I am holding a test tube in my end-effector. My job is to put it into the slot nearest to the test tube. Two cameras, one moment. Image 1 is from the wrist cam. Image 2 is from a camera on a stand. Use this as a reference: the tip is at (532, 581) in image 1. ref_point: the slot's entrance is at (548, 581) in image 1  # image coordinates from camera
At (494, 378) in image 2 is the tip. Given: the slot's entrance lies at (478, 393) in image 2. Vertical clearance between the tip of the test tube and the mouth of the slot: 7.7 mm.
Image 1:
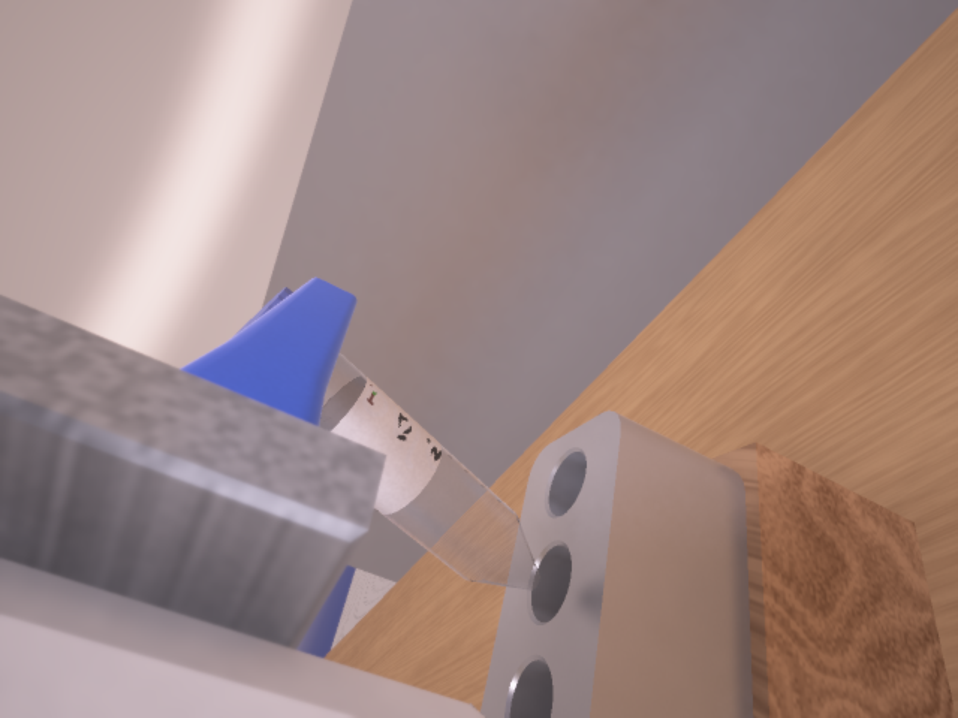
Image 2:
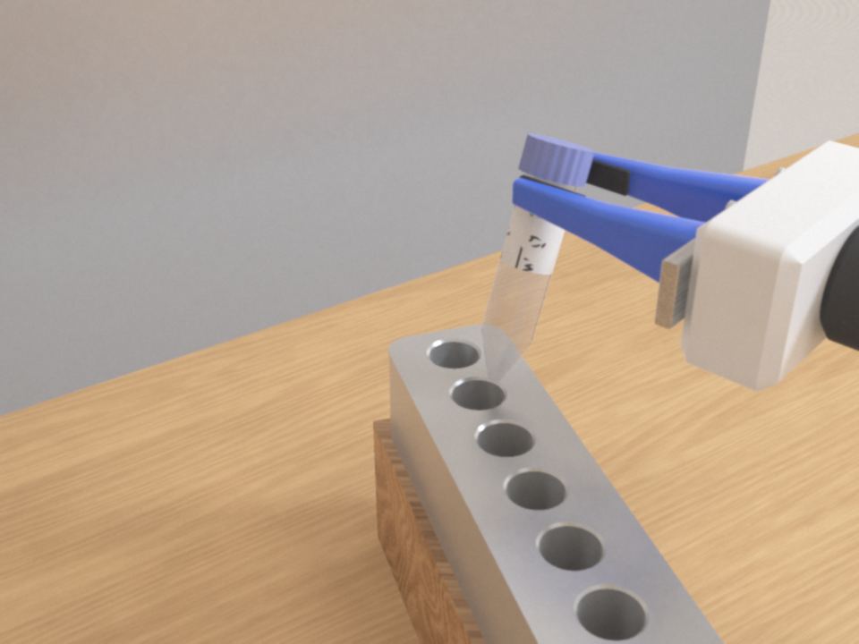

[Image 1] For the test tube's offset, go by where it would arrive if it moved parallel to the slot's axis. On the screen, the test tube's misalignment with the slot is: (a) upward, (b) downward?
(b) downward
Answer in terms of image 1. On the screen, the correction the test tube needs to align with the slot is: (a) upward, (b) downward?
(a) upward
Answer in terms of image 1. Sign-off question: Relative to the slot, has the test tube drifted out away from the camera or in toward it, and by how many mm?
In toward the camera, 6 mm
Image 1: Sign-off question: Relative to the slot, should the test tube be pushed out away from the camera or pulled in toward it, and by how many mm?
Out away from the camera, 6 mm
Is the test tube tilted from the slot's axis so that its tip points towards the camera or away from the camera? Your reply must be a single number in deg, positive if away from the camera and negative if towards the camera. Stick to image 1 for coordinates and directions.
15
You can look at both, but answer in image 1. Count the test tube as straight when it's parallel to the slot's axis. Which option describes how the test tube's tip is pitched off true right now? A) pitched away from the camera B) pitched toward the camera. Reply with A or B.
A
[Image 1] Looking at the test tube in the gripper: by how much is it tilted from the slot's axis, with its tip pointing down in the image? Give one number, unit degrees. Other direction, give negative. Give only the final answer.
15
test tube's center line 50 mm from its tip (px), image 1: (399, 468)
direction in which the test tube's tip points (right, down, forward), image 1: [0.65, 0.67, 0.37]
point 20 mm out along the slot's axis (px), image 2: (479, 351)
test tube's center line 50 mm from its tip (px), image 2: (528, 258)
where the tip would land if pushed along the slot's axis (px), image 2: (493, 394)
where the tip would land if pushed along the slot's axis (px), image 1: (556, 590)
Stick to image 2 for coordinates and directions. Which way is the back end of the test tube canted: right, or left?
It's canted right.
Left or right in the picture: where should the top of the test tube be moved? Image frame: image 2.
Left
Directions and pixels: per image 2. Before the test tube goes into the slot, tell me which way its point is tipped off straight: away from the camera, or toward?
Toward
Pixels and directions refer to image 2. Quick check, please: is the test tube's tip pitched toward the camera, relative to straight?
Yes
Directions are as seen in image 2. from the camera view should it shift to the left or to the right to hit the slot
to the left
